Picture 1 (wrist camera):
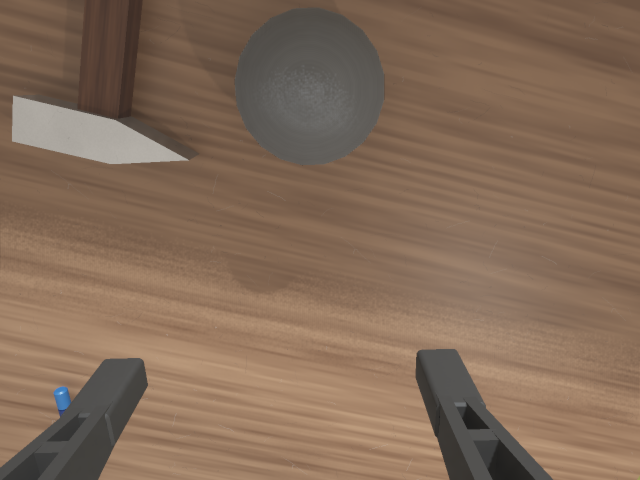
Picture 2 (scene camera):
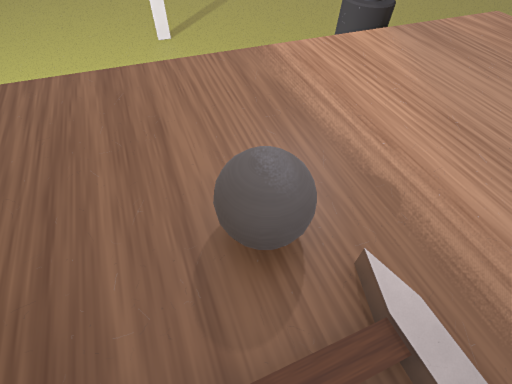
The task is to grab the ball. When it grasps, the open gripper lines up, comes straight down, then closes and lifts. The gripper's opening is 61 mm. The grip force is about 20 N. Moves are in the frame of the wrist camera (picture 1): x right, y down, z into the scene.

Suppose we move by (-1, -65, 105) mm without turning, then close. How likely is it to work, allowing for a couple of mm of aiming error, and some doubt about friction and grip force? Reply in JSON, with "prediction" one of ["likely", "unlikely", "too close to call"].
{"prediction": "unlikely"}
